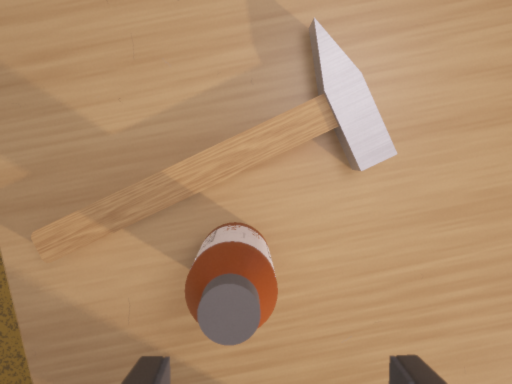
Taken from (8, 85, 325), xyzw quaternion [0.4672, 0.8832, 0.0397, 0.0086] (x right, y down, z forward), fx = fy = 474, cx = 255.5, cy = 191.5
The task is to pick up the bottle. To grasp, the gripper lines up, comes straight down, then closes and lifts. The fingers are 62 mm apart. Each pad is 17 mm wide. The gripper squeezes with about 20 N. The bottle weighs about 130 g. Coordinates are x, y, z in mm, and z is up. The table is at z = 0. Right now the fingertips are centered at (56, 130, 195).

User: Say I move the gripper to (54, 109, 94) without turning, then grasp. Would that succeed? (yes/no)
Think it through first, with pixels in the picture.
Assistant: Open fingertips: (170, 259) and (295, 259)
Their height above the table: 94 mm
Way in: clear.
The fingers overlap it by 26 mm from their tips.
They meet a corner or a slope.
That's too steep for friction to hold.
Answer: no
